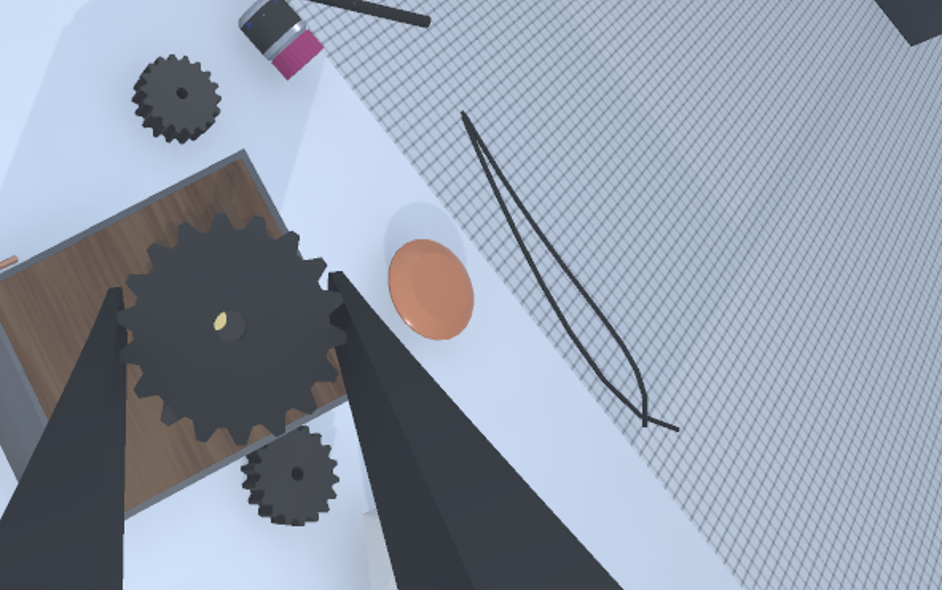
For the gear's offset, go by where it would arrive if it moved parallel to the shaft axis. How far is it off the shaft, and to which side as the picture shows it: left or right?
1.4 mm to the right
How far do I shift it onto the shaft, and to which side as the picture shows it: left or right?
1.4 mm to the left
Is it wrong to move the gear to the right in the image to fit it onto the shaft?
Yes
